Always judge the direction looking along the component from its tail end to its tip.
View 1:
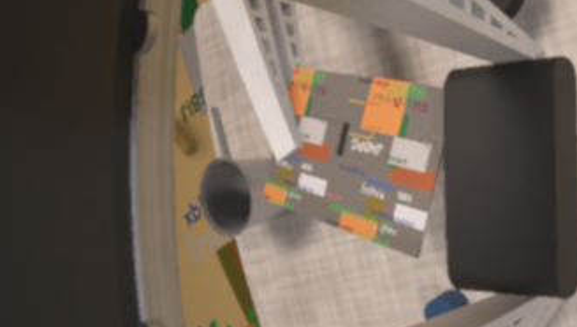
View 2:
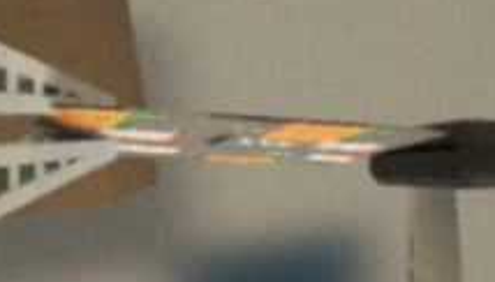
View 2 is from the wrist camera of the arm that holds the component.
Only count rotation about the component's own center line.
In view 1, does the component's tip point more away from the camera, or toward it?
toward
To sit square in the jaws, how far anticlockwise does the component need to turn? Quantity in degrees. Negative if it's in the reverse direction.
-10
